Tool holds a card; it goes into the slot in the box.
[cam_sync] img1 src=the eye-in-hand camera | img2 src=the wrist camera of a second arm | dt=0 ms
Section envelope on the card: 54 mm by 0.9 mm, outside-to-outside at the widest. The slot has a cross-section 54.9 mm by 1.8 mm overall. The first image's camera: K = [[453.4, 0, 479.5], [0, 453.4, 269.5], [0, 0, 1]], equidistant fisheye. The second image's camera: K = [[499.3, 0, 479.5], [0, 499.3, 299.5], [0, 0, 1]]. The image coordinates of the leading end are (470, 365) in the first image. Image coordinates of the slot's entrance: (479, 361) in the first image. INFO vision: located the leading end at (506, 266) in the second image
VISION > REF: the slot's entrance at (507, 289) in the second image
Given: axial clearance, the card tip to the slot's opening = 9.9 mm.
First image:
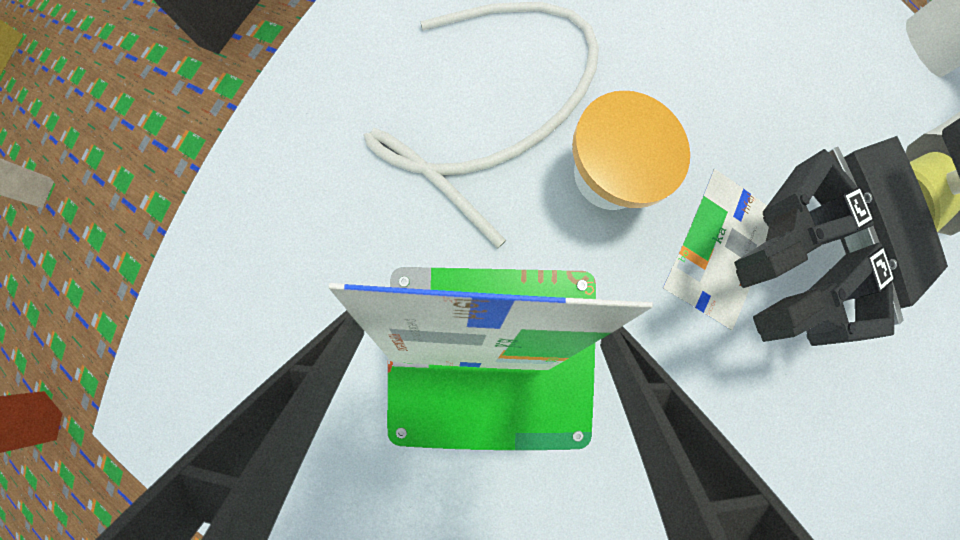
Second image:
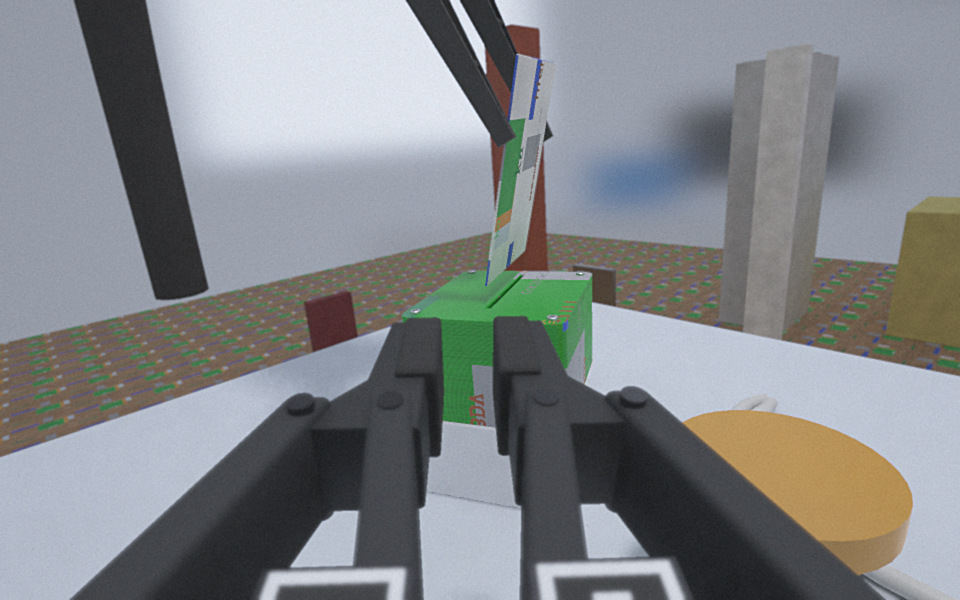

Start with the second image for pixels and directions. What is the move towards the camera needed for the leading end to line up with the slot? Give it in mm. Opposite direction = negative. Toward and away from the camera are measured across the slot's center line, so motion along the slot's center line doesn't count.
2.9

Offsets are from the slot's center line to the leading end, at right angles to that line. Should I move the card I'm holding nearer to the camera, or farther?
I should move it nearer.

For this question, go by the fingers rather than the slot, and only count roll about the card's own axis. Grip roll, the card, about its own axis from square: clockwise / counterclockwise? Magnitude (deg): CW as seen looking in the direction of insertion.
0°

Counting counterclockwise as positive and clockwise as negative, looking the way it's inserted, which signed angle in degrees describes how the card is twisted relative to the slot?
-2°

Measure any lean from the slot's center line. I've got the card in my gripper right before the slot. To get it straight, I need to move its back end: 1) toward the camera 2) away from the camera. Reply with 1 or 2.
2

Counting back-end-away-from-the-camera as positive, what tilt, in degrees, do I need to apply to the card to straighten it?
8 degrees

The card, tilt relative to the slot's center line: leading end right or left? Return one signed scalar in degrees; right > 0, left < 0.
-11

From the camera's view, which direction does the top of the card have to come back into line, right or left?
Left
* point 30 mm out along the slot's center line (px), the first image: (478, 371)
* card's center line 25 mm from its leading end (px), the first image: (474, 354)
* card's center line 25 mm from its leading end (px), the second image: (515, 213)
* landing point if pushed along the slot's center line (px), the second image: (508, 287)
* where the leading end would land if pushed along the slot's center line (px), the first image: (471, 362)
